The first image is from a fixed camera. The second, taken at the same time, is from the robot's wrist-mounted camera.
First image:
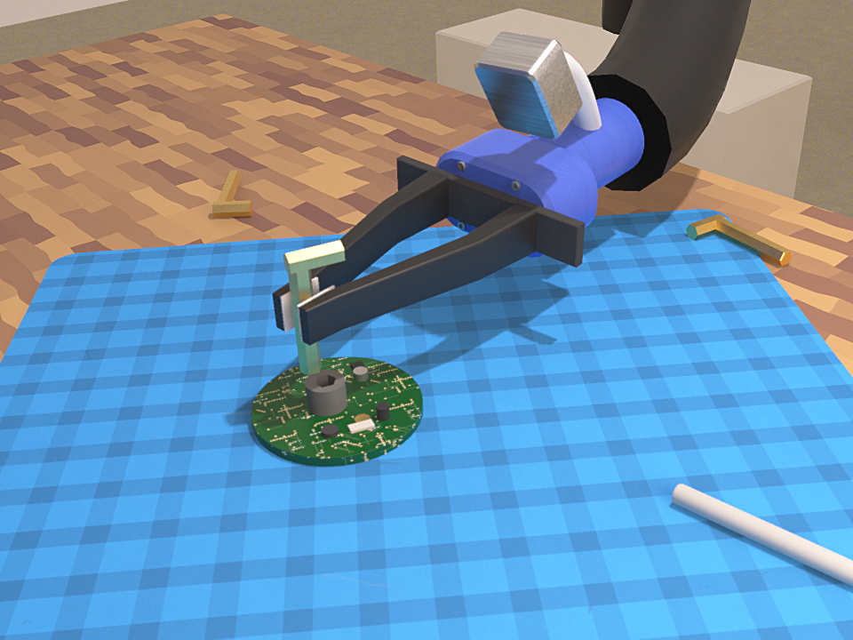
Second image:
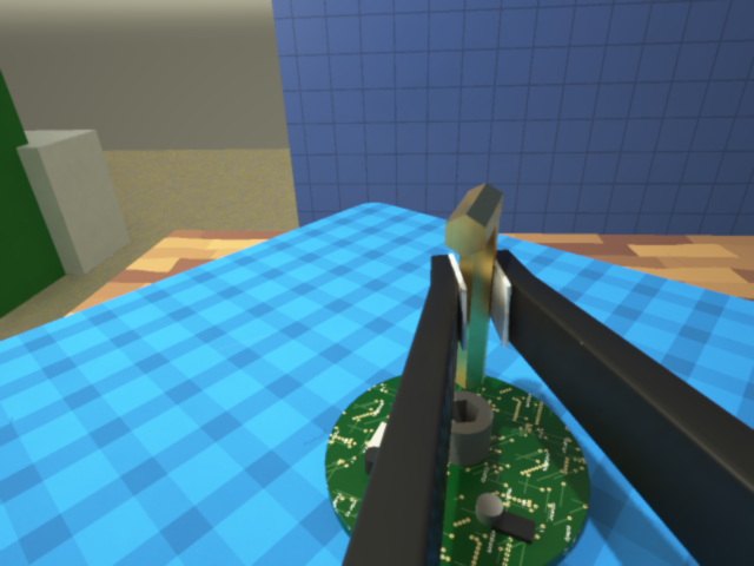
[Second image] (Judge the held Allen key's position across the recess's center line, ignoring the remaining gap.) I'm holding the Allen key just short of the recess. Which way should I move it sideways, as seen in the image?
Left.
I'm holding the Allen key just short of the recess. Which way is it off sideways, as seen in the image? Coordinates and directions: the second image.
Right.
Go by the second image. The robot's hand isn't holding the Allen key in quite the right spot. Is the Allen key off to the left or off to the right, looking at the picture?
It's off to the right.
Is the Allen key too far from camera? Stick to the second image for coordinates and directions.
Yes
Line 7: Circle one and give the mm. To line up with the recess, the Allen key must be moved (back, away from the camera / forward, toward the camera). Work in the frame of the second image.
Forward, toward the camera, 6 mm
